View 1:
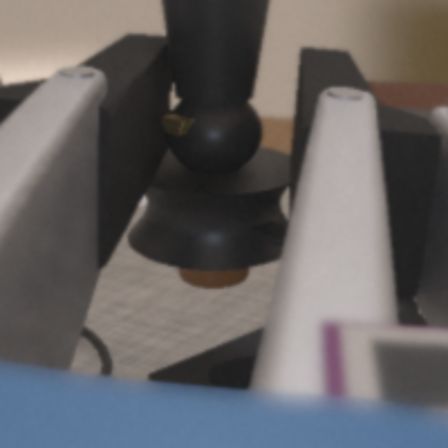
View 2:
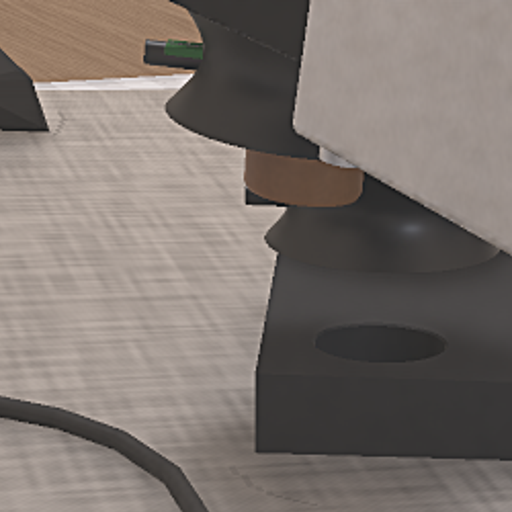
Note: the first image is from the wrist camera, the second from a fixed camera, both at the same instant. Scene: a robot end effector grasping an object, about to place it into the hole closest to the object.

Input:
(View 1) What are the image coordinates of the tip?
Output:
[213, 274]
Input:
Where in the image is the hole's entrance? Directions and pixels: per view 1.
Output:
[250, 374]
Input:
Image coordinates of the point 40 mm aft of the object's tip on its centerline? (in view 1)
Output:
[214, 58]
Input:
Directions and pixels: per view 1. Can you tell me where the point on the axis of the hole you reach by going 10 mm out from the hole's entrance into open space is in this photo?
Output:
[249, 325]
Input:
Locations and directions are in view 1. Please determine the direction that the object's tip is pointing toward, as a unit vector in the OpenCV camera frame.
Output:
[-0.03, 0.96, 0.28]
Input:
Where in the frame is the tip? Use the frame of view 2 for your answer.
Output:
[302, 190]
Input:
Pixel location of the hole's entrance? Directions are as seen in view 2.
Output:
[380, 342]
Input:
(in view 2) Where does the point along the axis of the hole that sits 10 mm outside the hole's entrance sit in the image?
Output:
[382, 258]
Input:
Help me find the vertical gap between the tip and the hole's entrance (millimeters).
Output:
17.5 mm
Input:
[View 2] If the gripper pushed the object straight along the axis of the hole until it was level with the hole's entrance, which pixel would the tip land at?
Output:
[301, 339]
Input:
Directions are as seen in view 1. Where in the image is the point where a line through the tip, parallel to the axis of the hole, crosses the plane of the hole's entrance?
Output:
[216, 359]
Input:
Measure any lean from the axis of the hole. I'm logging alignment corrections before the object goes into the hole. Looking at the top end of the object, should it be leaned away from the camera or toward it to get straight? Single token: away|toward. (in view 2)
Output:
away
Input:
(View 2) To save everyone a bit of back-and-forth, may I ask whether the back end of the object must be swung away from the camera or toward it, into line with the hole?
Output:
Away
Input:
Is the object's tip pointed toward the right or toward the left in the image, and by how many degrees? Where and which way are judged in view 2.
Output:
Toward the left, 4.3°
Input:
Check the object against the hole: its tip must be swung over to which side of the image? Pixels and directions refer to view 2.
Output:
Right
